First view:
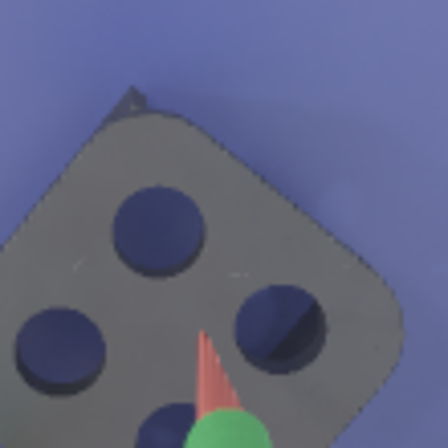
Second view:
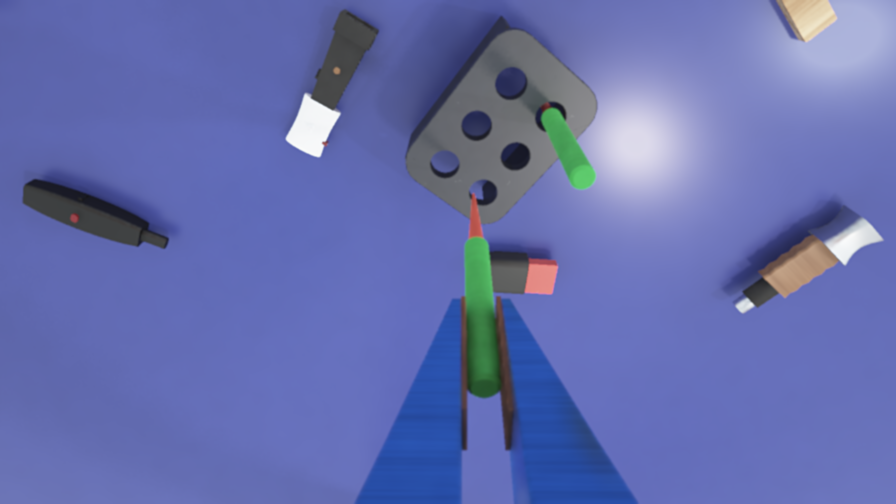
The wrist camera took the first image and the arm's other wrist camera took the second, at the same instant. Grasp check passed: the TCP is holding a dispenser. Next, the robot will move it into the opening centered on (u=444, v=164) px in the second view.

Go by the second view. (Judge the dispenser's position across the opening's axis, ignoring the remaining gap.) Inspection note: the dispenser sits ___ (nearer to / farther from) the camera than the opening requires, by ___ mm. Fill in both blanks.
Farther from, 4.6 mm
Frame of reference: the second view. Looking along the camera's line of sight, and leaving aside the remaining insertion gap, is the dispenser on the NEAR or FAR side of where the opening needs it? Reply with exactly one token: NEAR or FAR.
FAR
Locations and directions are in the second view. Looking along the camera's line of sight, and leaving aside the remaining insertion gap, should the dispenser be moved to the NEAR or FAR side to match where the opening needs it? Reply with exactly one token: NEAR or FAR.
NEAR
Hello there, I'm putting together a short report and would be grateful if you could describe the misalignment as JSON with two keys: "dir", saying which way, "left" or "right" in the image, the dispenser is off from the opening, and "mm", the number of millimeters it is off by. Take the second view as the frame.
{"dir": "right", "mm": 12.5}
